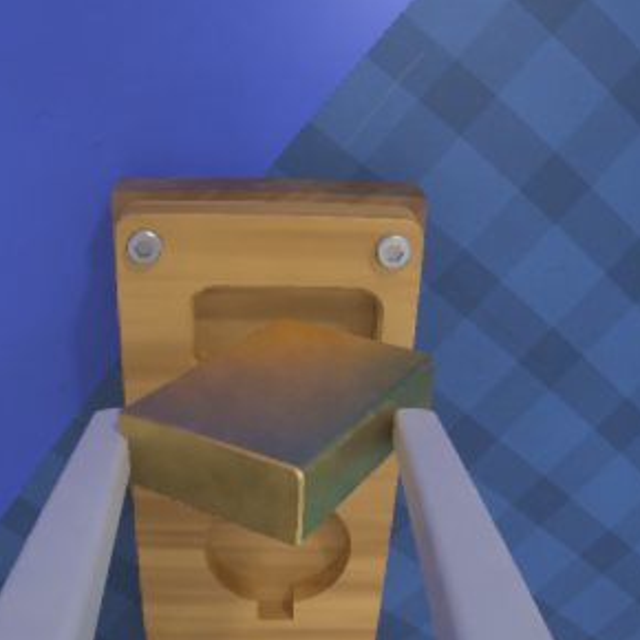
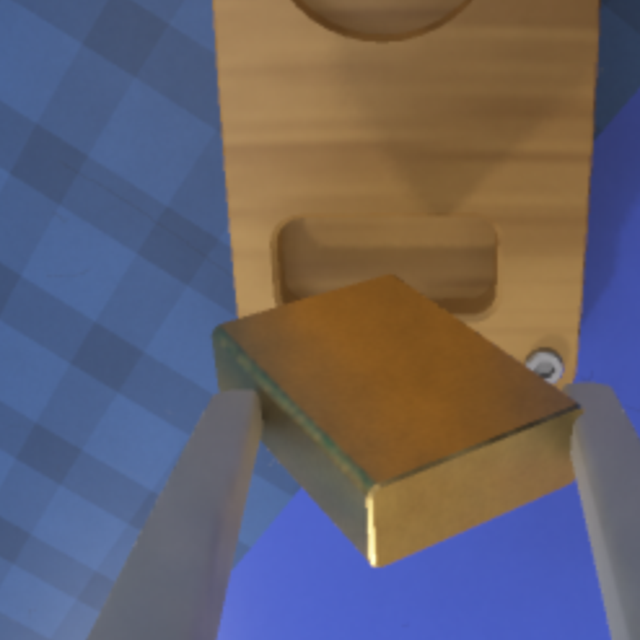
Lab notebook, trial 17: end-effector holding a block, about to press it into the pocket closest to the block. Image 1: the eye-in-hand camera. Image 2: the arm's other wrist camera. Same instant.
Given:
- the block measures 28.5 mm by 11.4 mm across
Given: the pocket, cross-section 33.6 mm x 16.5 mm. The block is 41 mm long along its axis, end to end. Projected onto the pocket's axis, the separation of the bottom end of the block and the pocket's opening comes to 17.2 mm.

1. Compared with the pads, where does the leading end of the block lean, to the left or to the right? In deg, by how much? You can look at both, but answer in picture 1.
33° right

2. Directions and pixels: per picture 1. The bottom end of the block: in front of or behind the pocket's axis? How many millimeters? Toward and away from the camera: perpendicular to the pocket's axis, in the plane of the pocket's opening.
0 mm

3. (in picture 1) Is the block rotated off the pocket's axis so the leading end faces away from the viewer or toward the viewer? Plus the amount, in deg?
8° away

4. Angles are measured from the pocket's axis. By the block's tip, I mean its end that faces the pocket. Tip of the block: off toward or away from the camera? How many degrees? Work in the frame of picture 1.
Away, 8°

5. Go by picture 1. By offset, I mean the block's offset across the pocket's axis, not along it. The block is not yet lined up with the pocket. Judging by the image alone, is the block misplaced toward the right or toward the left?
Toward the right

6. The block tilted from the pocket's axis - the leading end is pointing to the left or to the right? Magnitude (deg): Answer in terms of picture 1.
32° right

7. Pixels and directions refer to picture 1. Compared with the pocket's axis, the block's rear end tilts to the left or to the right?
left

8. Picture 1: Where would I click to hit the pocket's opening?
(285, 333)

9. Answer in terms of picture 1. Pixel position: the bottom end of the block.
(352, 366)

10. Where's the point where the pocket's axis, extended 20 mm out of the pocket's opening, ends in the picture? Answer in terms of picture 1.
(287, 385)

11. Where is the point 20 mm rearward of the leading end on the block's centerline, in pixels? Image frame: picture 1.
(288, 413)

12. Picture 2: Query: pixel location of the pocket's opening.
(387, 269)

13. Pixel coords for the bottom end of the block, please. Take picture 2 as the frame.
(308, 333)

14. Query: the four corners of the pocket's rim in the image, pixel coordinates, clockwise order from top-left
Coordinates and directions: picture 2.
(274, 220), (499, 218), (496, 317), (281, 319)

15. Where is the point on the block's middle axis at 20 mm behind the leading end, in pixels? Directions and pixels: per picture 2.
(384, 399)

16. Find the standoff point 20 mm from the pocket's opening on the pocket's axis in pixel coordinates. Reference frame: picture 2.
(384, 327)

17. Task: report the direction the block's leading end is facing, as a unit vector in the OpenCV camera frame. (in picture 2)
[-0.54, -0.47, 0.70]

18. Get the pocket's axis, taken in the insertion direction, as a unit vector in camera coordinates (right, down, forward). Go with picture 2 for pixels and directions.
[0.00, -0.53, 0.85]

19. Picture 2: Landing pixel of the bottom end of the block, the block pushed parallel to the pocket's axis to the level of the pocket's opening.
(319, 283)

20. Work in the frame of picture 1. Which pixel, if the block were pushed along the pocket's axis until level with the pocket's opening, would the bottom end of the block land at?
(343, 323)
